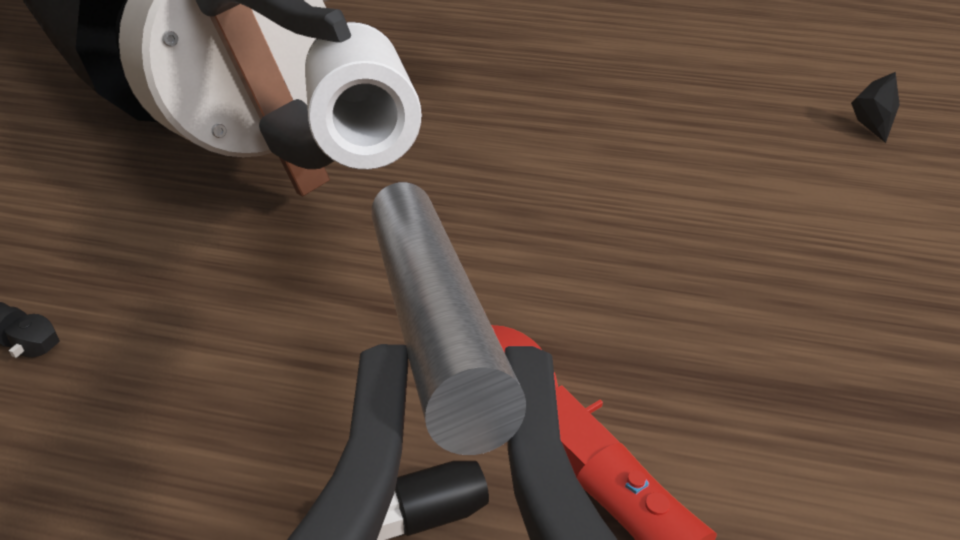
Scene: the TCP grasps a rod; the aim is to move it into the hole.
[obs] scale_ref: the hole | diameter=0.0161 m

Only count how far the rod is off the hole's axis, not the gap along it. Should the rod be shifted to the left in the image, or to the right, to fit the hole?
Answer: It should be shifted to the left.

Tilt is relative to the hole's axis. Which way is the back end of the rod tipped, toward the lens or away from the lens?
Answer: Toward the lens

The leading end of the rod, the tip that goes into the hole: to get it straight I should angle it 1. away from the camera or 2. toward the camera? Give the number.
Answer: 2

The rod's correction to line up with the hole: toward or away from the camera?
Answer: Toward

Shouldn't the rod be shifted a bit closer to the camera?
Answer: Yes
